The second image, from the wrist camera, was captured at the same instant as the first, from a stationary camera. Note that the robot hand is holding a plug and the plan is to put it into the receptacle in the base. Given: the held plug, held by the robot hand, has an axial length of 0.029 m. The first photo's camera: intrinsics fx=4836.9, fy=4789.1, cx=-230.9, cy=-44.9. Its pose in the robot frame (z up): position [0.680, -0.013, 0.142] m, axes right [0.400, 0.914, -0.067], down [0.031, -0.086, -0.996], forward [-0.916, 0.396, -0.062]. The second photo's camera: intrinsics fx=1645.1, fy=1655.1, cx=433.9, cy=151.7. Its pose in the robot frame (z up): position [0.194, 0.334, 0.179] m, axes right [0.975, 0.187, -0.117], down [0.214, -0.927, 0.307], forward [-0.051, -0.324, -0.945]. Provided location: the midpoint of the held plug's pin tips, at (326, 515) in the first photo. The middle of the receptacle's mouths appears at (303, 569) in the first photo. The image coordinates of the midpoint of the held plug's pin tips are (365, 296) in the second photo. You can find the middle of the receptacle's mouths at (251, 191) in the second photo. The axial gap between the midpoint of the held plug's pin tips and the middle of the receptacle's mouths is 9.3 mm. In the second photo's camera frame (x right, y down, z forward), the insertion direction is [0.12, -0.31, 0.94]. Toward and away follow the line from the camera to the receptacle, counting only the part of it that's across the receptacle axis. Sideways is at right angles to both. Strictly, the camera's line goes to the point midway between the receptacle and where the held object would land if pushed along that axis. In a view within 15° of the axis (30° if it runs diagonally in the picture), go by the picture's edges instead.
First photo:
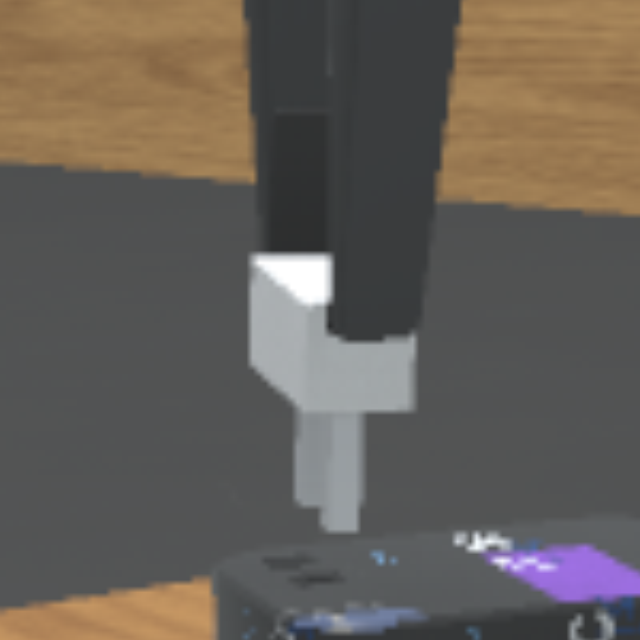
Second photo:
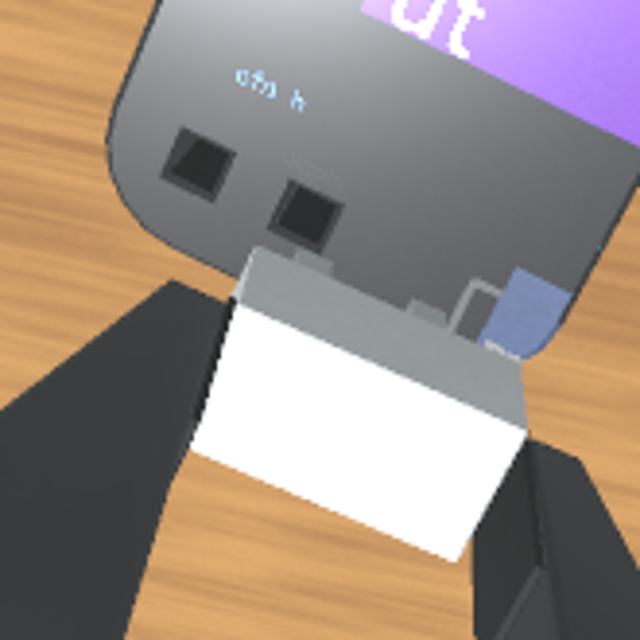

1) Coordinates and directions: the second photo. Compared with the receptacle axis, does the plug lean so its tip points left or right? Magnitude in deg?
Left, 6 degrees
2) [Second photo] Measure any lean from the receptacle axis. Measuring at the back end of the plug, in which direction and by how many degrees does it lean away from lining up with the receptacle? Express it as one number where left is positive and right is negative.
-6°
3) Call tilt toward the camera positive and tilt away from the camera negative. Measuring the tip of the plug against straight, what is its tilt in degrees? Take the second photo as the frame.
-3°
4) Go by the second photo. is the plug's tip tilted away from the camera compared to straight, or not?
yes
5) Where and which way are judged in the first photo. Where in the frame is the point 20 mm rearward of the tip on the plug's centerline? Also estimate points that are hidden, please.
(330, 352)
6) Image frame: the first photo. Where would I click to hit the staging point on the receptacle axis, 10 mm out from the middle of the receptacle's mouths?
(298, 489)
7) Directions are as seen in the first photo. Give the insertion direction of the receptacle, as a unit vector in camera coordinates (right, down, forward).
[0.07, 1.00, 0.06]
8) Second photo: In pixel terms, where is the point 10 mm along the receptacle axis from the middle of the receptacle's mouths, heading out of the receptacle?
(228, 226)
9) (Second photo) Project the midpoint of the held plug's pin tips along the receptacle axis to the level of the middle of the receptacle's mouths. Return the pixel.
(379, 260)
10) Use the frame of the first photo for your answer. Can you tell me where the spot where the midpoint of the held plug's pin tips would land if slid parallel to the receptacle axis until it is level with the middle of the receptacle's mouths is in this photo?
(331, 592)
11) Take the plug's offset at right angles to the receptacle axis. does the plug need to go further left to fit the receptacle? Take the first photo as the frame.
yes
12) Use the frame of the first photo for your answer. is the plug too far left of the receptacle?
no
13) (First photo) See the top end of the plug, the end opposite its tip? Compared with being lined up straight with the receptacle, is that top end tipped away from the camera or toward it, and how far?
Toward the camera, 5 degrees.
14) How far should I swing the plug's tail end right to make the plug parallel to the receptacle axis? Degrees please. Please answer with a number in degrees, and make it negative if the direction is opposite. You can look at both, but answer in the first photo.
-5
